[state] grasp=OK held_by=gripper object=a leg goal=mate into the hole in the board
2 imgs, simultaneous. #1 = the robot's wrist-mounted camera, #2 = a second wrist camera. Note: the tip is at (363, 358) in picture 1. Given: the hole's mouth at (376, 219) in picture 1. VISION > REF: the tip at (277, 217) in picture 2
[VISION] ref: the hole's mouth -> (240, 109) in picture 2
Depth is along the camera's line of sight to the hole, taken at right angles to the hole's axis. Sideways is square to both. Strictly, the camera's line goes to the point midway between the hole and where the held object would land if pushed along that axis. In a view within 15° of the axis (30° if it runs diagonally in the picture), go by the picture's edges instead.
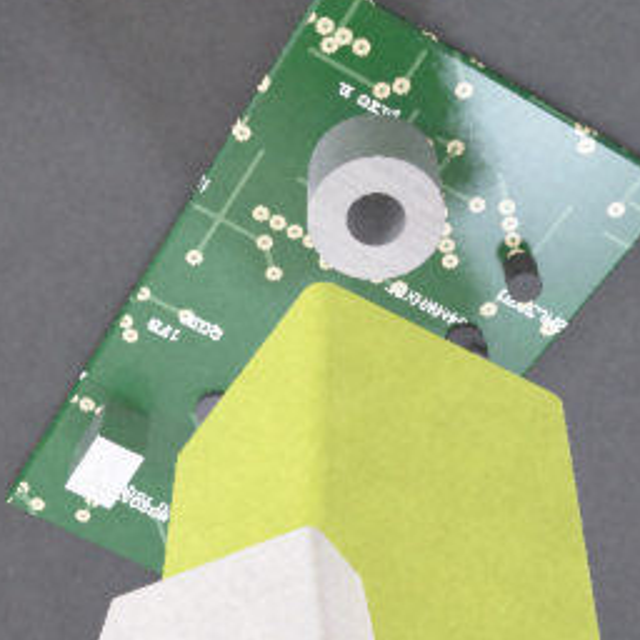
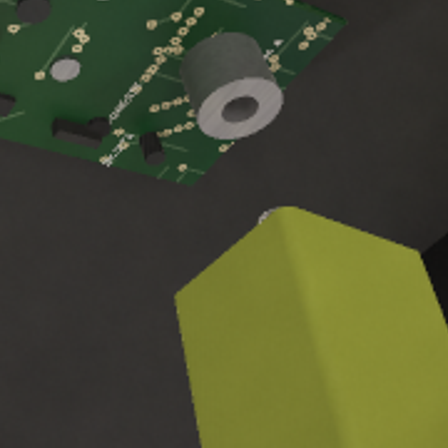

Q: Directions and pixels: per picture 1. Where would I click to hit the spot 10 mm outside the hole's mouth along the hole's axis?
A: (378, 265)
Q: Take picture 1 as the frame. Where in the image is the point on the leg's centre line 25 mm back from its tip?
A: (365, 562)
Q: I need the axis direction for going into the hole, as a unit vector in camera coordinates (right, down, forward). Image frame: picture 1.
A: [0.07, -0.53, 0.84]
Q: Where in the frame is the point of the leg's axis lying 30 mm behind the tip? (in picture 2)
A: (330, 409)
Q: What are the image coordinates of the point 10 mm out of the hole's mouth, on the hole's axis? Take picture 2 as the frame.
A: (259, 153)
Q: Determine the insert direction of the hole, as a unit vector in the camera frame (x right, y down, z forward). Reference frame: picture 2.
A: [-0.15, -0.72, 0.68]
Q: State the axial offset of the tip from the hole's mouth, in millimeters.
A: 24.0 mm
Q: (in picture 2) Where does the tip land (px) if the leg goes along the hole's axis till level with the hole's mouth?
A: (229, 104)
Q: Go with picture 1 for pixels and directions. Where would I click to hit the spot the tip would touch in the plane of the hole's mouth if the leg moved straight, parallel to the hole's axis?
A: (358, 237)
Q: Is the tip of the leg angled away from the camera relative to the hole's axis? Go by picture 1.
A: no
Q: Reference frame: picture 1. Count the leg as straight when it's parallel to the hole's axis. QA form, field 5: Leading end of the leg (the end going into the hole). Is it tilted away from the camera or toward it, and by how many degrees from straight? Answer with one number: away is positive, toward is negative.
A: -7°
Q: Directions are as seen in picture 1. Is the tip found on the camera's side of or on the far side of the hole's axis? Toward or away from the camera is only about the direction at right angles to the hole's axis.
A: far side
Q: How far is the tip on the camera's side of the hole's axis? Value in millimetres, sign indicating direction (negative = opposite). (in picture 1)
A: -2.0
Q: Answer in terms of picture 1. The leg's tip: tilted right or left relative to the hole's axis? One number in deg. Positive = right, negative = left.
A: 1
